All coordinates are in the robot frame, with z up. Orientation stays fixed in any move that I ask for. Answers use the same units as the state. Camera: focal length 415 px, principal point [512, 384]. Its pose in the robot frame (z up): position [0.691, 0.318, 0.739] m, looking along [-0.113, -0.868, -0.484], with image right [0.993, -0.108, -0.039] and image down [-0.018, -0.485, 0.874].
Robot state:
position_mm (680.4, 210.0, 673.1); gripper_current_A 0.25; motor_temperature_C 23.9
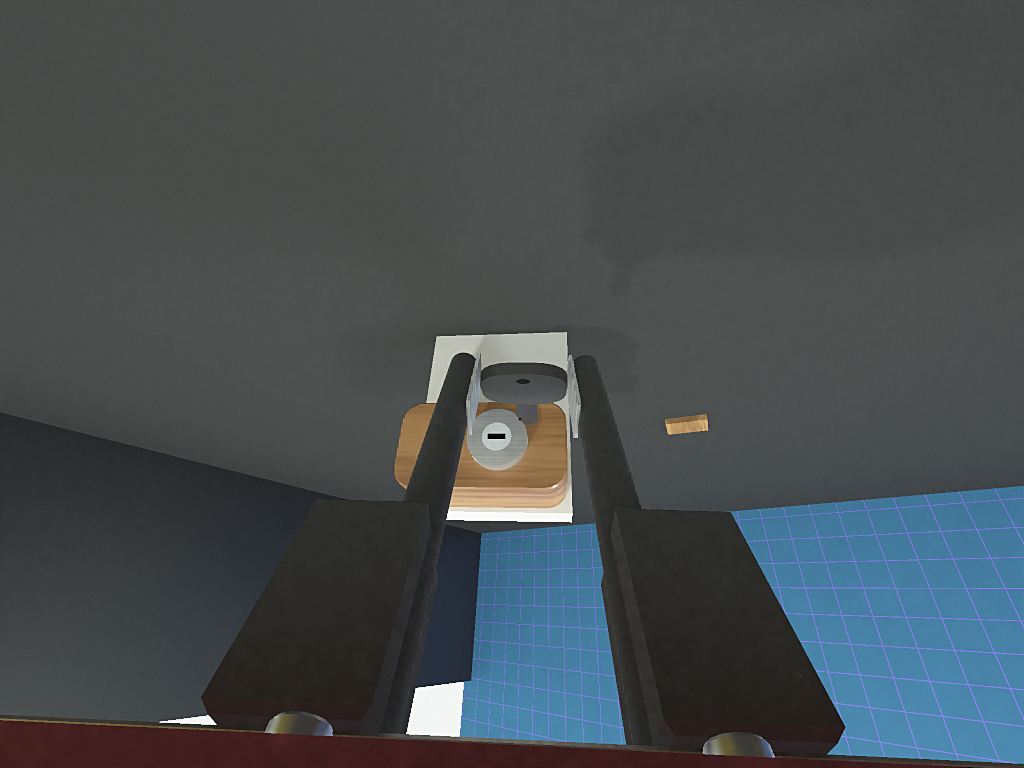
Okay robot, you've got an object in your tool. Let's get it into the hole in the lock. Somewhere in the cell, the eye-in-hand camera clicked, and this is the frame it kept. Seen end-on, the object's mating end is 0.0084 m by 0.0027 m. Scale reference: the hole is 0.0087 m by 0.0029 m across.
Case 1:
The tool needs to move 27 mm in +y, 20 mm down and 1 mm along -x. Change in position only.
(-1.0, 27.0, -20.0)
